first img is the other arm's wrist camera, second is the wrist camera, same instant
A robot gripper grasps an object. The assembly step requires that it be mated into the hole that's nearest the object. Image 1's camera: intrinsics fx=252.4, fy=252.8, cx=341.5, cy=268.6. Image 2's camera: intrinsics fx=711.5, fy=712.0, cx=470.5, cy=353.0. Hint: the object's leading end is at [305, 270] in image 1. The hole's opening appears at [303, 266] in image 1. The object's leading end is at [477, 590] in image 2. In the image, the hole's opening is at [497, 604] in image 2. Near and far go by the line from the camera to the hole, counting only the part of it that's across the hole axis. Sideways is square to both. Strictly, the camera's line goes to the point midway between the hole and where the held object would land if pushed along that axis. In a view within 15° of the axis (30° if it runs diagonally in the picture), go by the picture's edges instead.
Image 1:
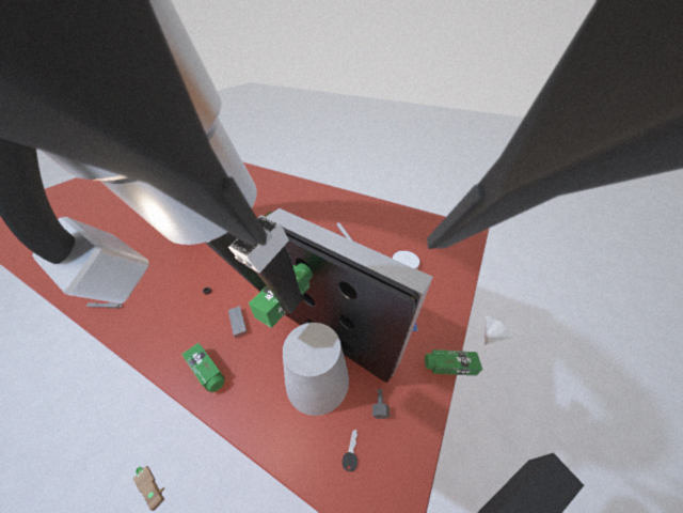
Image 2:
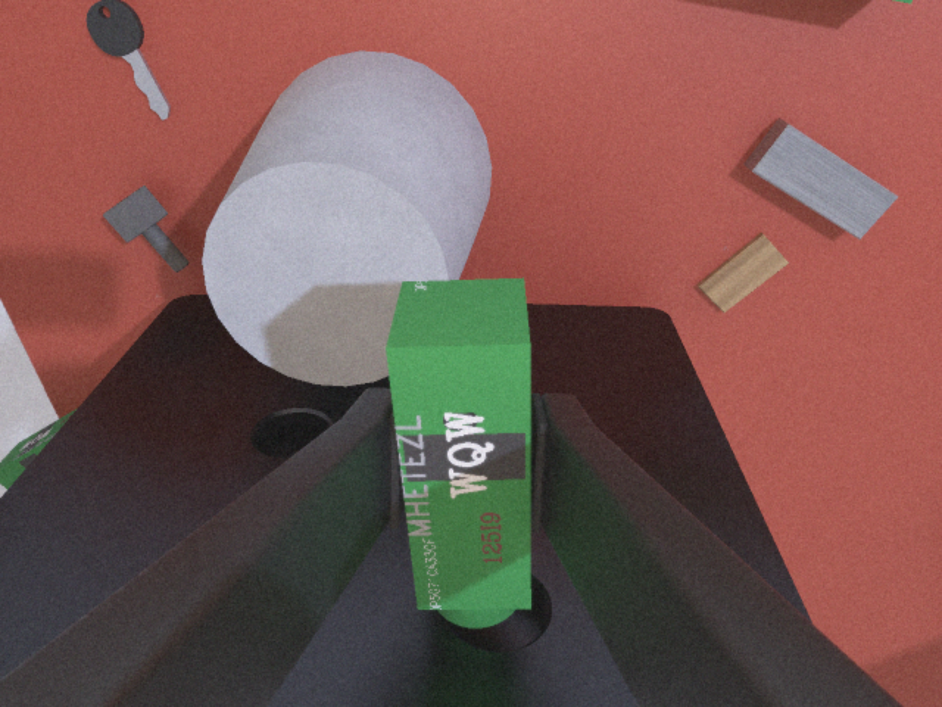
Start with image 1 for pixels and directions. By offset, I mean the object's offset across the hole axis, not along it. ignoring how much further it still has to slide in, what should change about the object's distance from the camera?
make it farther
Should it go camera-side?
No.
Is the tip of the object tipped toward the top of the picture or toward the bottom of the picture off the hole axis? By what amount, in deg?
3° up
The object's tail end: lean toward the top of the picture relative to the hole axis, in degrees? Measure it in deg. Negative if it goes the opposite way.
-3
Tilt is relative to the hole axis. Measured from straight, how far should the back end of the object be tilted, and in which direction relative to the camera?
2°, away from the camera
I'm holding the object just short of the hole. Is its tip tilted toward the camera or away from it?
Away from the camera.
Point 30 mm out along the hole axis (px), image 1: [284, 282]
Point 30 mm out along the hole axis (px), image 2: [502, 506]
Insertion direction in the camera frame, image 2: [-0.02, 0.86, 0.51]
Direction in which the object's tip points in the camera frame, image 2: [0.04, 0.86, 0.51]
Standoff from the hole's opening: 2 mm
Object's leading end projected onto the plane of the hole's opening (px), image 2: [476, 596]
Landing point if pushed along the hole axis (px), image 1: [306, 269]
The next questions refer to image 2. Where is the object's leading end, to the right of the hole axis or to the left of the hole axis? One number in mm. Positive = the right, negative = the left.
-5
